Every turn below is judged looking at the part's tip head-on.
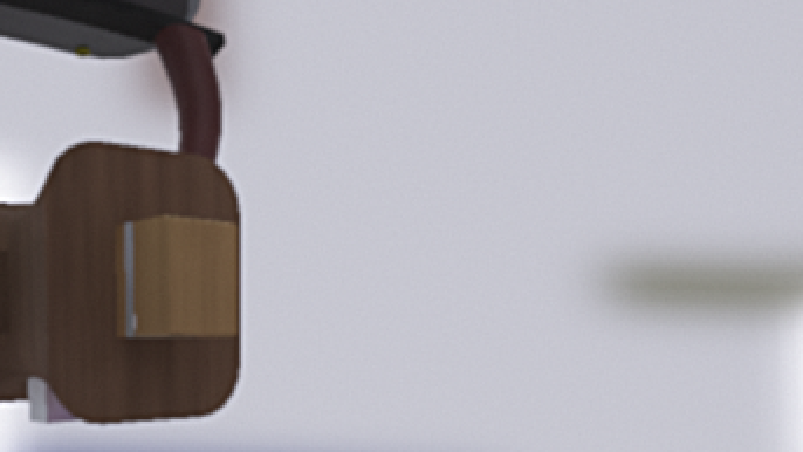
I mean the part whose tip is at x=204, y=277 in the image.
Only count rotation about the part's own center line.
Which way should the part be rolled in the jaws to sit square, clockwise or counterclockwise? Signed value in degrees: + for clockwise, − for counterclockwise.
9.0

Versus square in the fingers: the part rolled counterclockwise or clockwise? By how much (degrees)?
9.0° counterclockwise
